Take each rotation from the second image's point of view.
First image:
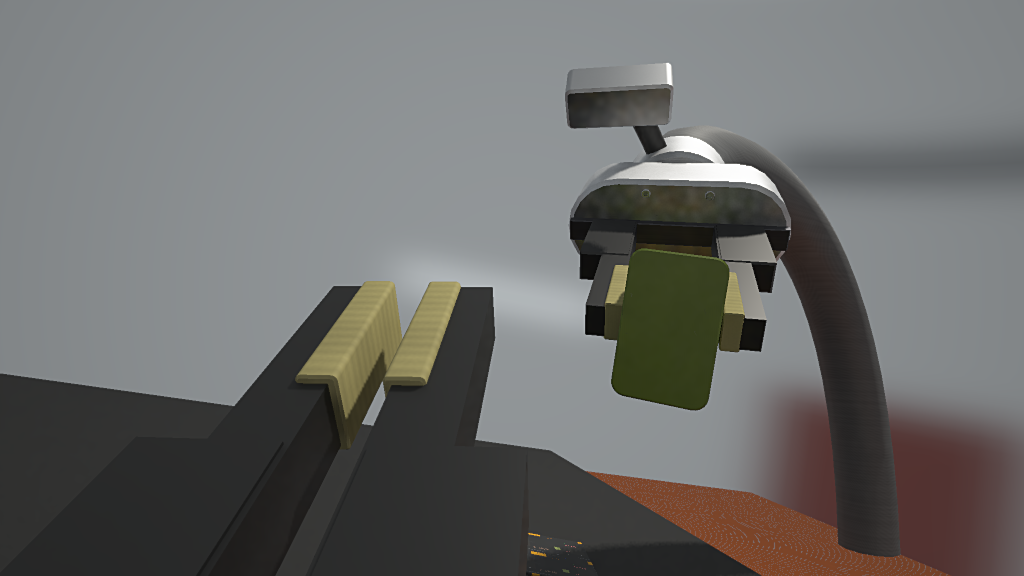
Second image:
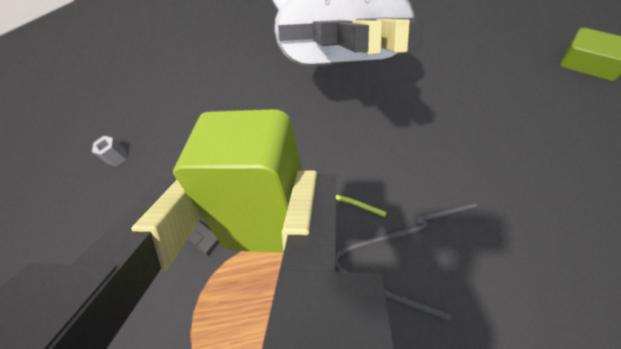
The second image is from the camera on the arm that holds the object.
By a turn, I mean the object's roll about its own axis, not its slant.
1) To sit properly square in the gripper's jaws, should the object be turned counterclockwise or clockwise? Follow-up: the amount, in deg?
4° clockwise
